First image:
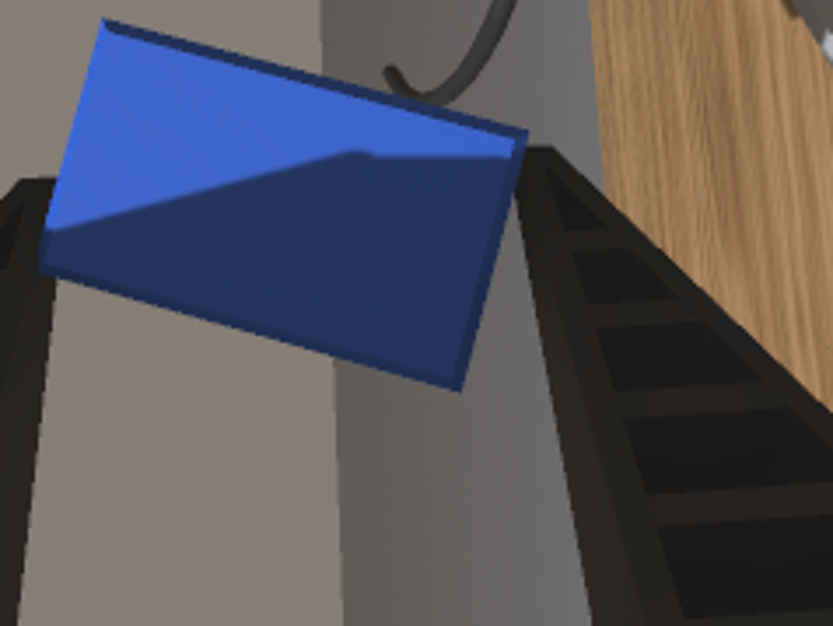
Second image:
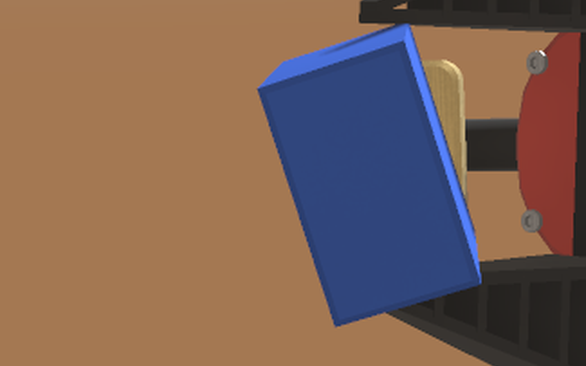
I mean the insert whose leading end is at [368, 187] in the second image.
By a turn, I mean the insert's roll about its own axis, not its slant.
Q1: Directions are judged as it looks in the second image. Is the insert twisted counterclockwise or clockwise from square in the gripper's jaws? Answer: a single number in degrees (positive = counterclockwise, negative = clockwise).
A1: 19

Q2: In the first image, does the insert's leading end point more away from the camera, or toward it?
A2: Away

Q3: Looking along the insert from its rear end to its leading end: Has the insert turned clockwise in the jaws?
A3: Yes
